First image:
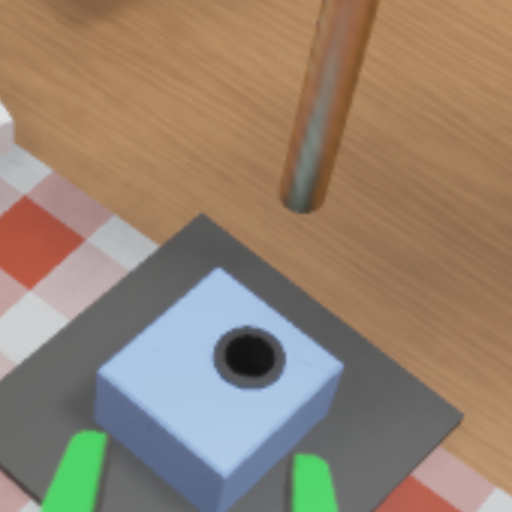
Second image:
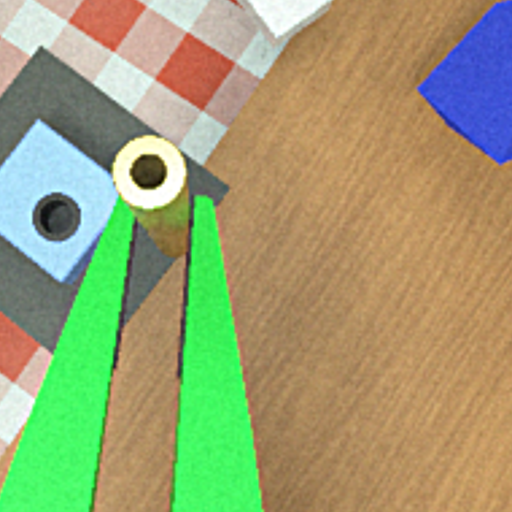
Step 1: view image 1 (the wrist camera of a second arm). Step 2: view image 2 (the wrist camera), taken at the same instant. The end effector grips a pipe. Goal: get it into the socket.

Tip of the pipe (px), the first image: (301, 194)
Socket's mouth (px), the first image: (249, 356)
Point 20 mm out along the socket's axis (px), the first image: (263, 300)
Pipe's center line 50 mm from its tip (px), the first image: (347, 15)
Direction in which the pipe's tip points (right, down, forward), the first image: [-0.05, 0.46, 0.89]
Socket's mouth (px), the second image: (56, 217)
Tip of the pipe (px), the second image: (174, 240)
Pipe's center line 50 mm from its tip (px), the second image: (168, 223)
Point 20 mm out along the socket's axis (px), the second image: (43, 209)
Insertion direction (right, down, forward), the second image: [0.10, 0.11, 0.99]
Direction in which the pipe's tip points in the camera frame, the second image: [0.10, 0.11, 0.99]
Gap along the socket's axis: 9 mm
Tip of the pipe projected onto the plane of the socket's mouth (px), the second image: (175, 242)
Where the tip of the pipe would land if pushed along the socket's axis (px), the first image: (295, 220)
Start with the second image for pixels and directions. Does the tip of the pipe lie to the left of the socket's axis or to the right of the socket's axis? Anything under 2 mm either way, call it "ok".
Right
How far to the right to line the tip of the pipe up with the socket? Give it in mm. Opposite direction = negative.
-36
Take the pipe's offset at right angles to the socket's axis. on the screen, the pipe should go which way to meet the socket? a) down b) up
b
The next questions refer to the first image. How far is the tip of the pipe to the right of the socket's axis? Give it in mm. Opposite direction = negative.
+2
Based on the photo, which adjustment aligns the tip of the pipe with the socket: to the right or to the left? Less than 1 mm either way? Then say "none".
Left
